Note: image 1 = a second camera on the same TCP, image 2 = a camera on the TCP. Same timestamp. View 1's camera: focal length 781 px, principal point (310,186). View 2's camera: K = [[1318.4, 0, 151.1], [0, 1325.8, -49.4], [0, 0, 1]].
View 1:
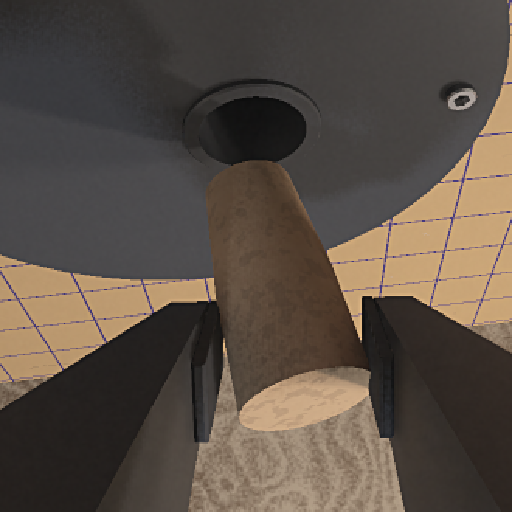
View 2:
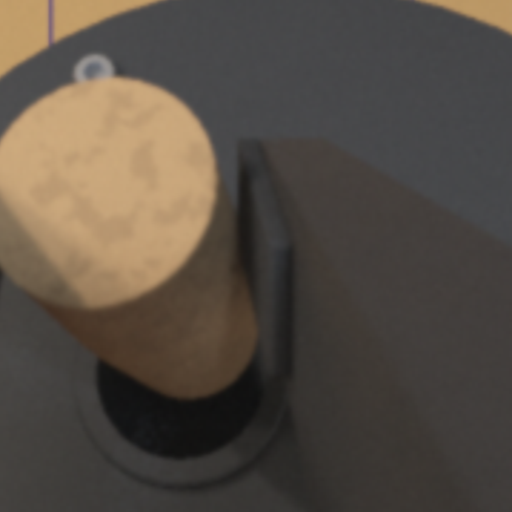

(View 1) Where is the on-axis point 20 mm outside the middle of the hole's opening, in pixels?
(263,229)
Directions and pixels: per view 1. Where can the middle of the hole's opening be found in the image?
(252,133)
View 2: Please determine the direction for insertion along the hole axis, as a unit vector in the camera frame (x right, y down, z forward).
[0.09, 0.55, 0.83]
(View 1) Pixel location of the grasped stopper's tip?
(247,188)
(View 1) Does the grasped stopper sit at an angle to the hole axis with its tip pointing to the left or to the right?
Left
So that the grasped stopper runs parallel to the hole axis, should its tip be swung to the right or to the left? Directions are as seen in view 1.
Right
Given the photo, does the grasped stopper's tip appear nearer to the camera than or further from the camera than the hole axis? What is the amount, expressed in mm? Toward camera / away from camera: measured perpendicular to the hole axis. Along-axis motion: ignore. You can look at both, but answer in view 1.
Further, 1.1 mm
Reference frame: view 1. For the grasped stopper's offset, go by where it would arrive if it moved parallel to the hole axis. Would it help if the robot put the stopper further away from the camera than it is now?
No
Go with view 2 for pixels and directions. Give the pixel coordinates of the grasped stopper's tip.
(190,328)
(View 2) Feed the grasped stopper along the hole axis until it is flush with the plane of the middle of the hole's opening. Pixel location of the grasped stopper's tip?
(196,359)
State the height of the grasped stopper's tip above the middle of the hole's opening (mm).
10.8 mm
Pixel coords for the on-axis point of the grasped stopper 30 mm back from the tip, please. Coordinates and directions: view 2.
(121,224)
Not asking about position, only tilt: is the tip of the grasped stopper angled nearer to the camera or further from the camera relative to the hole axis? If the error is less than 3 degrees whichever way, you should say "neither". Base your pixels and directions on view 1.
neither
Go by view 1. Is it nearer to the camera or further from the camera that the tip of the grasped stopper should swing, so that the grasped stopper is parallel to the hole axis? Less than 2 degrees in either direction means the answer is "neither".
neither
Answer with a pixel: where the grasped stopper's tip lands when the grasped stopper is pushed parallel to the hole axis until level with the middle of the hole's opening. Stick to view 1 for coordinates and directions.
(242,138)
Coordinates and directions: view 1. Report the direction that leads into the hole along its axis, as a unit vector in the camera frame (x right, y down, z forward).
[-0.13, -0.80, 0.58]
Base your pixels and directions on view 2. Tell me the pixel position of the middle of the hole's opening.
(180,370)
